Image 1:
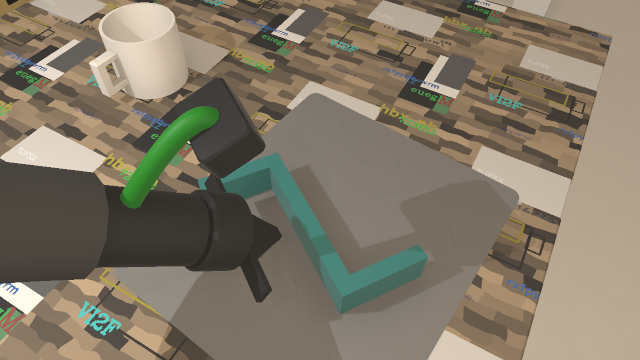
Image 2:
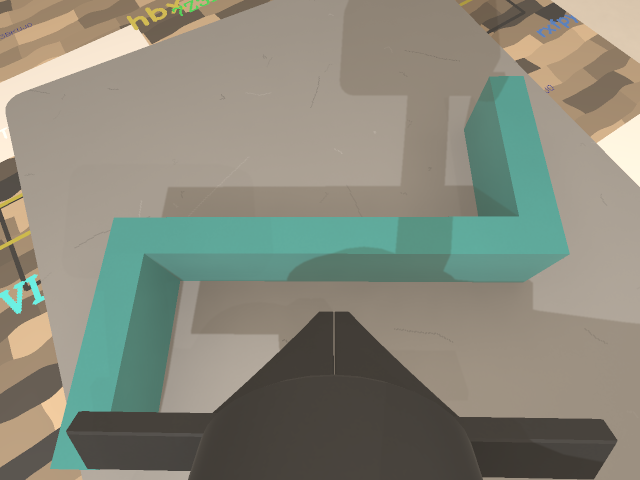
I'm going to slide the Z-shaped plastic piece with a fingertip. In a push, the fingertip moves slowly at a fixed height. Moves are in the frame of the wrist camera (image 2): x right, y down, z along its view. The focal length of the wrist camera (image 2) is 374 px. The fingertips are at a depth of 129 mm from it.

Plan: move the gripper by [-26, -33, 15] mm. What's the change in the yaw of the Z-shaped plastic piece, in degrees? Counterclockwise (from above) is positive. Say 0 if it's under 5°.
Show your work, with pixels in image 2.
The push goes from [333, 316] to [265, 221].
In image 2, it goes mostly up.
The center of mass is at [332, 252]. Projected to the push's height, it's at [332, 243].
The push's line passes left of the center of mass.
Pushing up, left of the center of mass, turns it clockwise.
Answer: -9

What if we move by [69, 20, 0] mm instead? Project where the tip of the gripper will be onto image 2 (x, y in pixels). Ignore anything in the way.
[533, 374]

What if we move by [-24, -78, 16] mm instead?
[271, 106]
